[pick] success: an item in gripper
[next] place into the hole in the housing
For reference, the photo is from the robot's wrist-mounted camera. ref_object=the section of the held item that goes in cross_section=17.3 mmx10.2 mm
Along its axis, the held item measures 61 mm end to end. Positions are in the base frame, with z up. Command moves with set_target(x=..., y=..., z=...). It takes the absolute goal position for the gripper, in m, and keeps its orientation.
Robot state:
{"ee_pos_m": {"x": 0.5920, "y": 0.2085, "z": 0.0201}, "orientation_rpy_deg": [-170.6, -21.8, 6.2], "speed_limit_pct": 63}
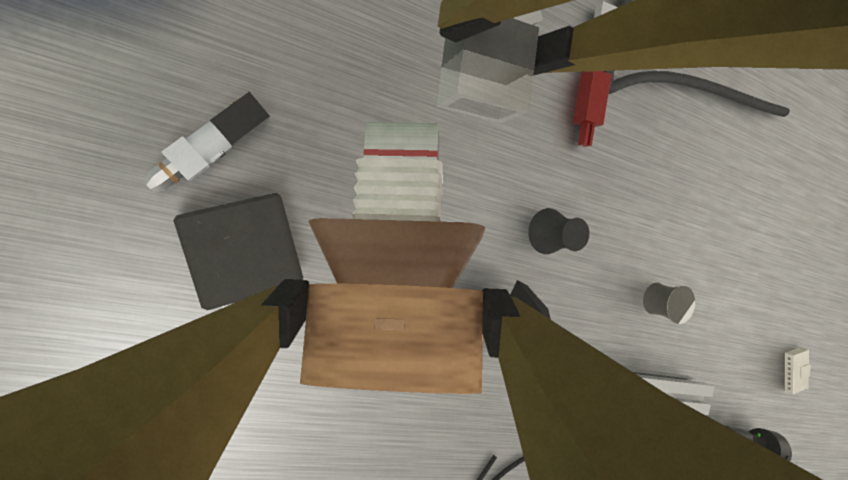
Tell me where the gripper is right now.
{"x": 0.5920, "y": 0.2085, "z": 0.0201}

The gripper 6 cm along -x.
set_target(x=0.5320, y=0.2085, z=0.0201)
